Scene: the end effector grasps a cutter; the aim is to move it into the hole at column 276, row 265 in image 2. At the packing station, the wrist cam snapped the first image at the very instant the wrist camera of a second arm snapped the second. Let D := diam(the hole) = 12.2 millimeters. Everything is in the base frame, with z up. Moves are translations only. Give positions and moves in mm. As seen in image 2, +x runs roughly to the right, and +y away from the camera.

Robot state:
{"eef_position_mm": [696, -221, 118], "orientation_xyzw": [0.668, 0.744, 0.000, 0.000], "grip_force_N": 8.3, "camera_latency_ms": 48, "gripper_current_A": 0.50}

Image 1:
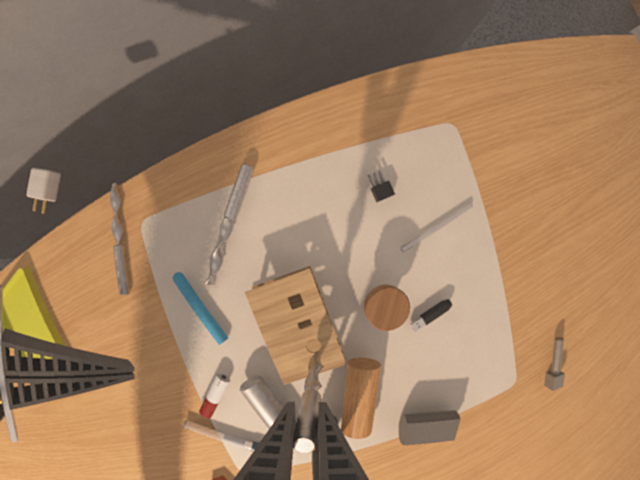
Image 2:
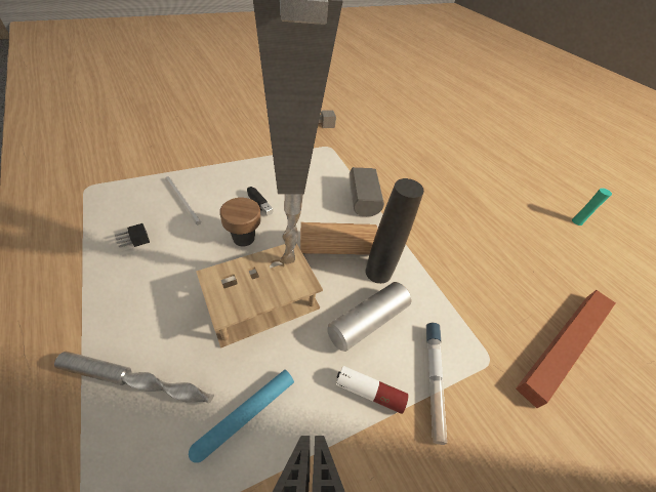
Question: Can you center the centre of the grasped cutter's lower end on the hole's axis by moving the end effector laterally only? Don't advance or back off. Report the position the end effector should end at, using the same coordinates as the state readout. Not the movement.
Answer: [687, -225, 118]
